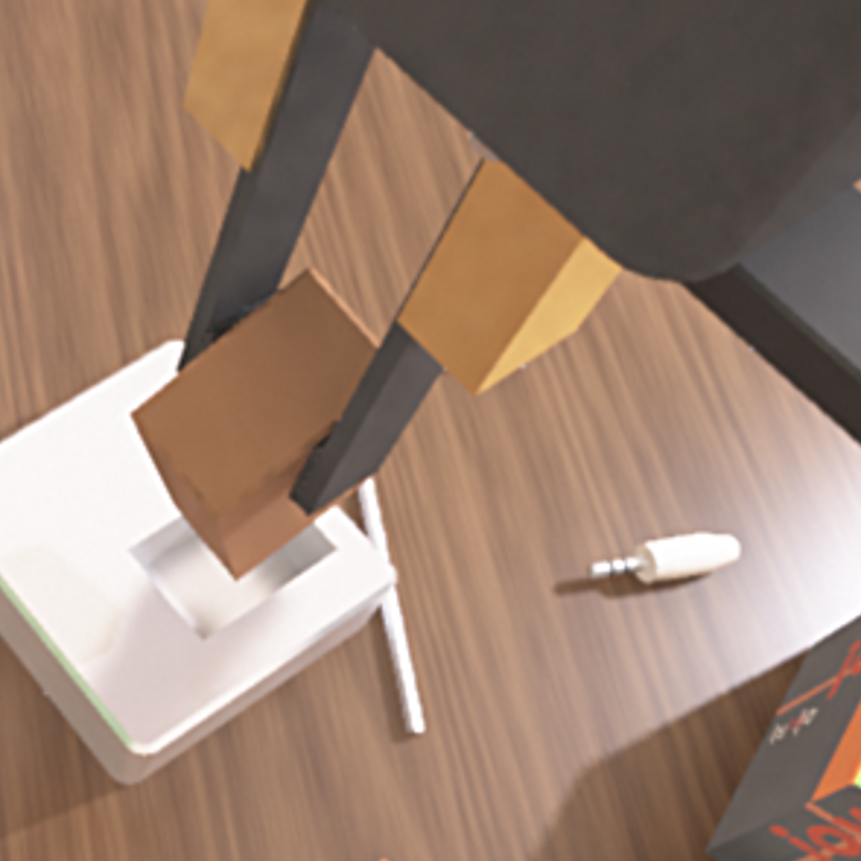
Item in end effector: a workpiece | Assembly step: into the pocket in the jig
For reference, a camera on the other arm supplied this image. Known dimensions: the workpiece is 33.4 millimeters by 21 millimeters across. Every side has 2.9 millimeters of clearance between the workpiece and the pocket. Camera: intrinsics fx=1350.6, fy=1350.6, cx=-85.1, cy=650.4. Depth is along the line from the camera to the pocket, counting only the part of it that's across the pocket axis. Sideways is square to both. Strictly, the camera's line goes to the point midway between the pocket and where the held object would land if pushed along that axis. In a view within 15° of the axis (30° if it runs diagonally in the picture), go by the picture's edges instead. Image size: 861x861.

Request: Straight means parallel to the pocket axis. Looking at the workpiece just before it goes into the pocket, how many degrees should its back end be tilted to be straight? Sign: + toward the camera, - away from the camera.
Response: -25°
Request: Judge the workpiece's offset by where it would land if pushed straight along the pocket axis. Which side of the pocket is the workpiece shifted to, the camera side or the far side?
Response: The far side, 2.5 mm.
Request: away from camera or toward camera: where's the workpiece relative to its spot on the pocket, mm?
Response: away from camera, 2.5 mm
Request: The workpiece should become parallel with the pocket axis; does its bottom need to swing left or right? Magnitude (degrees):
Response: Left, 5°
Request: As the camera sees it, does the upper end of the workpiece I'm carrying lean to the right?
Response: No
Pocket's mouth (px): (232, 549)
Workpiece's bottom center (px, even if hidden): (269, 492)
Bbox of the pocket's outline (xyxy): [125, 463, 339, 641]
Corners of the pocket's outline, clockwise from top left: (125, 549), (260, 463), (339, 549), (203, 641)
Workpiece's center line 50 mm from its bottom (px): (266, 443)
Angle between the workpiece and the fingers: 25°
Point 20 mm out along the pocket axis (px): (254, 505)
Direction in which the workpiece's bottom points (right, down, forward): [0.26, 0.06, 0.96]
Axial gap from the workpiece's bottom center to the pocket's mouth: 22.5 mm
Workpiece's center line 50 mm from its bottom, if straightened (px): (343, 347)
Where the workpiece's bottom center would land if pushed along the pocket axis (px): (243, 543)
